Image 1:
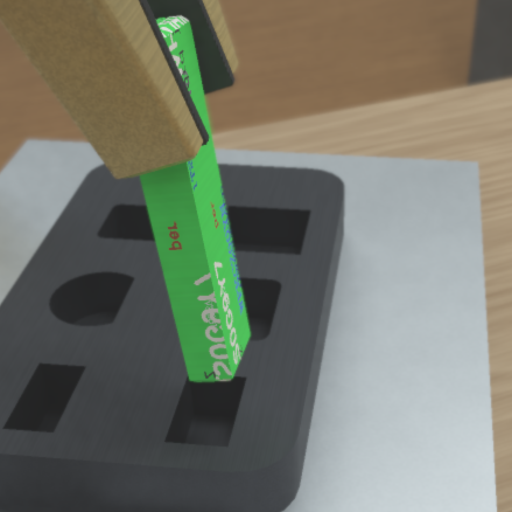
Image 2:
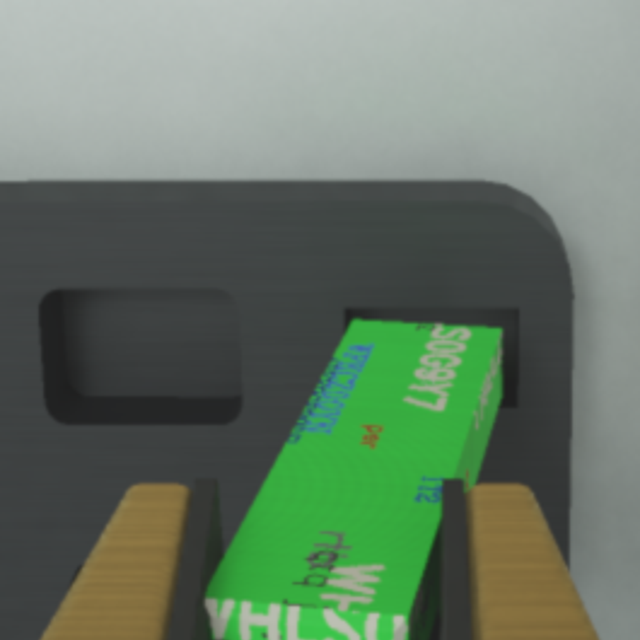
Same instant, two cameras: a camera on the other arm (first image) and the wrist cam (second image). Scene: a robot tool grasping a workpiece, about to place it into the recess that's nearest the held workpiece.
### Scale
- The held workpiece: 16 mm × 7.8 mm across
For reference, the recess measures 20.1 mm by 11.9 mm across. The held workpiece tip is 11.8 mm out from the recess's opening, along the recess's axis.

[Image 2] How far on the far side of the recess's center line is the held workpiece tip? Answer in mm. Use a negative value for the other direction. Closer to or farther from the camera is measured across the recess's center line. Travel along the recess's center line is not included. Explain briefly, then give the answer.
Image 2: tip at [428, 354], recess at [431, 358]
Image 1: tip at [222, 361], recess at [207, 408]
Let g be the gap along the axis, d the offset away from image 2's camera, and s the offset to the right in image 2
s ≈ -0.3 mm
In image 2 it looks -0.4 mm out along the axis: 0.28 g + 0.96 d = -0.4
In image 1 it looks 8.2 mm out along the axis: 0.75 g + 0.24 d - 0.62 s = 8.2
Solving: g = 11.9 mm, d = -3.9 mm
Answer: -3.9
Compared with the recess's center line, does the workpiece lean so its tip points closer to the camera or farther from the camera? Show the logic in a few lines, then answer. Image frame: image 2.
Tip at [428, 354]
50 mm back along its center line: [322, 609]
If it were straight, that would be at [413, 531]
The difference has a component of 90.8 px farther from the camera
At about 11.79 px/mm, that's 90.8 / 11.79 = 7.7 mm
Its back end leans asin(7.7 / 50) = 9° that way, so its tip points closer to the camera
Answer: closer
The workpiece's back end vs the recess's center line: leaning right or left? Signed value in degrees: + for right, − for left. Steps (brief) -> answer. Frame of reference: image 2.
Tip at [428, 354]
50 mm back along its center line: [322, 609]
If it were straight, that would be at [413, 531]
The difference has a component of 85.5 px left
At about 12.71 px/mm, that's 85.5 / 12.71 = 6.7 mm
Its back end leans asin(6.7 / 50) = 8° that way, so its tip points right
Answer: -8
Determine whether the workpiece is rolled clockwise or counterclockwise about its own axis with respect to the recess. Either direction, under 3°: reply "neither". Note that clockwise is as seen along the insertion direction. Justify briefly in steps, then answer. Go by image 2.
Across its tip, its midline runs from [365, 350] to [493, 358]
Matched to the recess, that would run from [365, 350] to [493, 357]
So it's rolled about 0°
Answer: neither
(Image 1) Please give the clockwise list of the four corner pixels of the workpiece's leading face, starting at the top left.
[215, 343], [245, 342], [229, 380], [197, 382]
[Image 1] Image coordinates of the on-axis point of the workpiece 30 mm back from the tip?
[187, 202]
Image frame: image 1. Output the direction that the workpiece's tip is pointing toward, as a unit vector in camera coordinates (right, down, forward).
[0.12, 0.83, 0.55]
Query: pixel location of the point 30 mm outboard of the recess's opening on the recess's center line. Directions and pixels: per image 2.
[424, 443]
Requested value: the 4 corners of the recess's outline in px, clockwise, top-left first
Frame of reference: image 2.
[343, 308], [519, 308], [518, 407], [345, 407]
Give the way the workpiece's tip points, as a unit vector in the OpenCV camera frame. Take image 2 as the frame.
[0.18, -0.38, 0.91]
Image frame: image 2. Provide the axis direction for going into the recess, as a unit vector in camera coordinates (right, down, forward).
[0.04, -0.25, 0.97]
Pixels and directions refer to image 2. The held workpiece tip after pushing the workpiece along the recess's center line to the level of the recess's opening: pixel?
[431, 325]
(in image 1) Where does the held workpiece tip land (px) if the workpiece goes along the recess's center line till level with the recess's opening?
[227, 409]
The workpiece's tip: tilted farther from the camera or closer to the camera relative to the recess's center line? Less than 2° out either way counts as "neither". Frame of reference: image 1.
closer
